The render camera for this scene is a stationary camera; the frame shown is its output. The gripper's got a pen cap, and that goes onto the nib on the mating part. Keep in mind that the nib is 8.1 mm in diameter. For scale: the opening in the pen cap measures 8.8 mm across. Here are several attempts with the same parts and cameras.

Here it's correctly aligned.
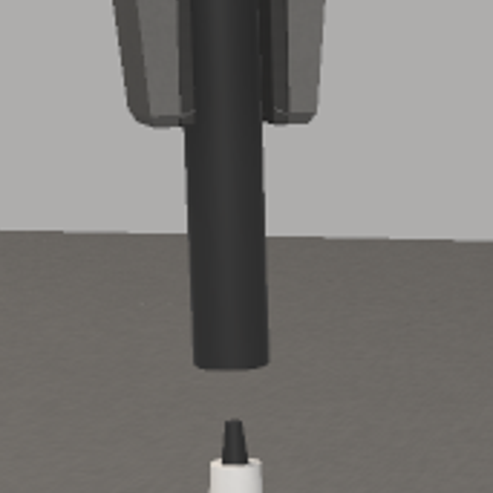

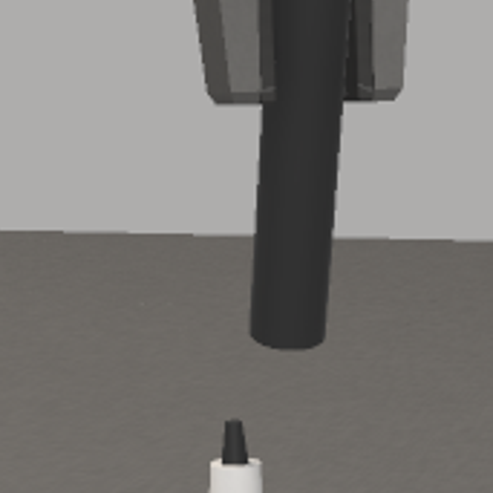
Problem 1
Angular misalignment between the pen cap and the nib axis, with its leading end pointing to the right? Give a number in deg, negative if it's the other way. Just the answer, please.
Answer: -5
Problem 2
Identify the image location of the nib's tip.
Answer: [233, 421]
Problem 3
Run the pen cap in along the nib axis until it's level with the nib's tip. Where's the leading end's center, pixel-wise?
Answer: [289, 421]
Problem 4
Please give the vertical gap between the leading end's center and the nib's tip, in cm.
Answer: 1.25 cm

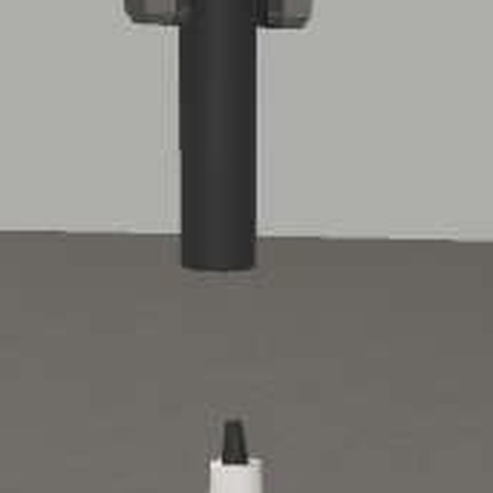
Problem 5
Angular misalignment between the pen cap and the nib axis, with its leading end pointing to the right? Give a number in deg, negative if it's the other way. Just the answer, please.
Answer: -2
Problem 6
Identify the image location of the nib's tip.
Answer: [233, 421]
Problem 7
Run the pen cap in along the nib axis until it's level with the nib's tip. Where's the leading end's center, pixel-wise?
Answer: [223, 412]
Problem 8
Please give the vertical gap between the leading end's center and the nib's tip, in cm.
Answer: 2.14 cm

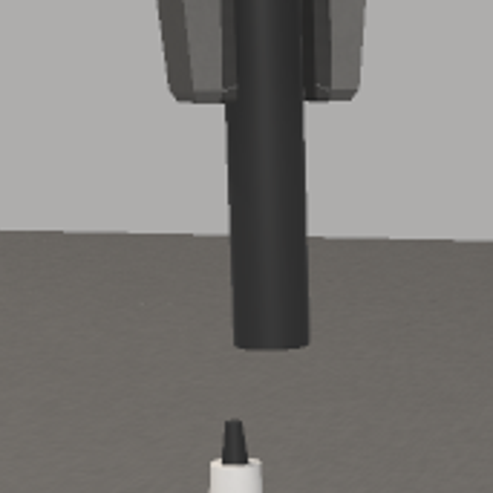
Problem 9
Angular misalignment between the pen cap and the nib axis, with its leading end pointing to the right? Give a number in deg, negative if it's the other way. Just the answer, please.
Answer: 0
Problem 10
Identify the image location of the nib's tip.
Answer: [233, 421]
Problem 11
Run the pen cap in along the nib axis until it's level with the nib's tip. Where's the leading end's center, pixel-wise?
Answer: [274, 423]
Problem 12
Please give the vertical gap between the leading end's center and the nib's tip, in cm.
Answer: 1.13 cm

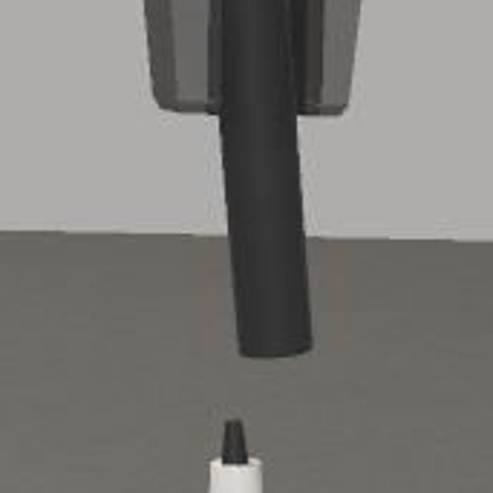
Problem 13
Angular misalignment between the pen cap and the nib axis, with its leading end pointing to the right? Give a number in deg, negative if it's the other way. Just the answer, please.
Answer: 3
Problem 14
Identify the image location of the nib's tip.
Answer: [233, 421]
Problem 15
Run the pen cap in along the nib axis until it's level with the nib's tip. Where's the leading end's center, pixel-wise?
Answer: [277, 415]
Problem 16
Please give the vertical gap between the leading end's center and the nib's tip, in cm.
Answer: 0.95 cm

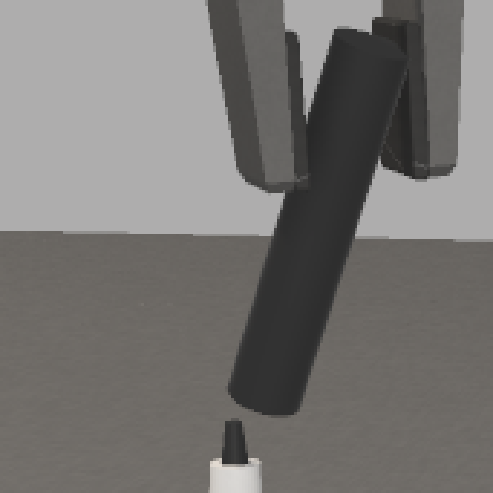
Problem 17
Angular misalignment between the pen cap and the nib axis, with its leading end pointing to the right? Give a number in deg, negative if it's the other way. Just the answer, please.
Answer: -17
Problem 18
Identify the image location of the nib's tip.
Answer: [233, 421]
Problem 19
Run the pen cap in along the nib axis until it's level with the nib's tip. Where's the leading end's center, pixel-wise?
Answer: [263, 419]
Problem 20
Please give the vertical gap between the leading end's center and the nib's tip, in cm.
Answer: 0.30 cm

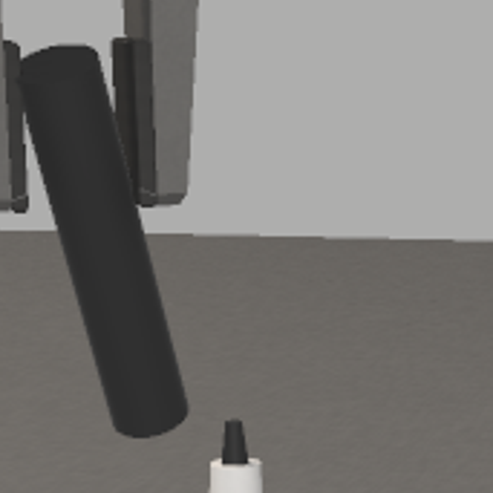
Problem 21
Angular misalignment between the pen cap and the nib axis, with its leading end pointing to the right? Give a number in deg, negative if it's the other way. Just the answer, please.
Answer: 10
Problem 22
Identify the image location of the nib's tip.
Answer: [233, 421]
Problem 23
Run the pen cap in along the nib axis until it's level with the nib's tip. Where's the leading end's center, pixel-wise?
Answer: [151, 432]
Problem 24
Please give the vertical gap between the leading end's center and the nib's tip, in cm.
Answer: 0.23 cm

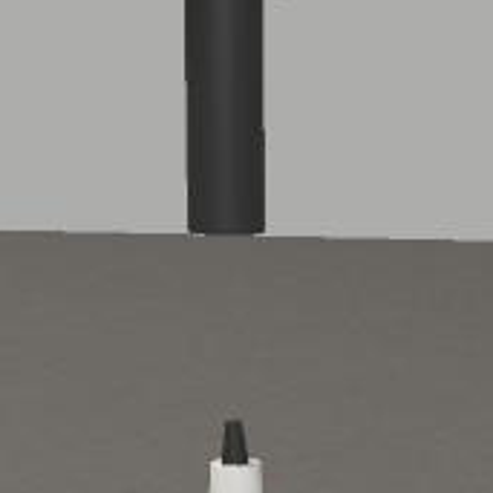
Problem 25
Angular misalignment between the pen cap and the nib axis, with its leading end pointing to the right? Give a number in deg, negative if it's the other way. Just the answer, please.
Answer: -1
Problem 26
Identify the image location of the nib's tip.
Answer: [233, 421]
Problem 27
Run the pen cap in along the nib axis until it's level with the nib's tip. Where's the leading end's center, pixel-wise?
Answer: [233, 421]
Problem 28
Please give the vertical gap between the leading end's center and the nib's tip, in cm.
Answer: 2.72 cm
